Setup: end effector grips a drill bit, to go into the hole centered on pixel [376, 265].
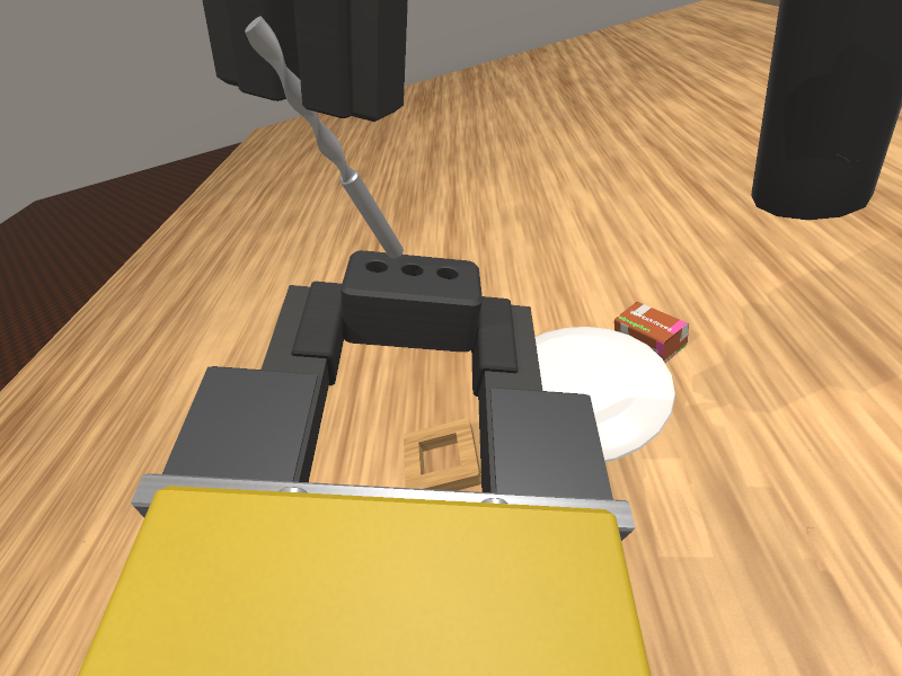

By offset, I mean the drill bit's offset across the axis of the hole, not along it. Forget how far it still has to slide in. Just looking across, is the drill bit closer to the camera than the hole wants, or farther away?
farther away
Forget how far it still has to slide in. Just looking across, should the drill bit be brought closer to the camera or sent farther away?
closer
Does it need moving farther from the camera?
No.
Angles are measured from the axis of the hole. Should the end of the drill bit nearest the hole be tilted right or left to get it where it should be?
left
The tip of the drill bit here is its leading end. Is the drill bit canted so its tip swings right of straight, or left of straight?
Right
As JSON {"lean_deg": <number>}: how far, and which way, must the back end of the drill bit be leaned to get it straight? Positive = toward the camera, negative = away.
{"lean_deg": -18}
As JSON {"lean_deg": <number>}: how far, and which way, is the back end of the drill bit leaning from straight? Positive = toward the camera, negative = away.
{"lean_deg": 18}
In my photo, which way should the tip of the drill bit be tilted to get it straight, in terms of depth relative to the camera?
Toward the camera
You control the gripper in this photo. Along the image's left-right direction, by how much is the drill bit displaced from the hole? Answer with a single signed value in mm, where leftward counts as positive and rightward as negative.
-5 mm
